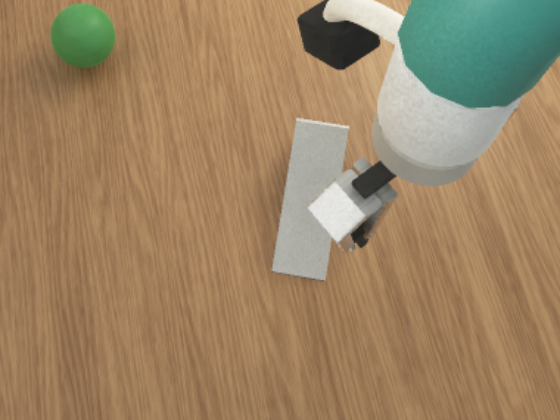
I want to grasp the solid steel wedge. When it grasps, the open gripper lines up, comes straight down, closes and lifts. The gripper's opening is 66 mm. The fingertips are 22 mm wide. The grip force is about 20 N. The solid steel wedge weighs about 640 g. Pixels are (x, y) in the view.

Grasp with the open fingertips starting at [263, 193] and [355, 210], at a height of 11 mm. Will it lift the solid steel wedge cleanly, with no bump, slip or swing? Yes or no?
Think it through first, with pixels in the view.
Way in: clear.
The fingers overlap it by 15 mm from their tips.
Width at the pads: 37 mm
Once gripped, the pads press on it head-on.
Weight: about 640 g
Center of mass: [312, 183], 13 mm horizontally from the middle of where it's gripped
The pads can hold that.
Answer: Yes
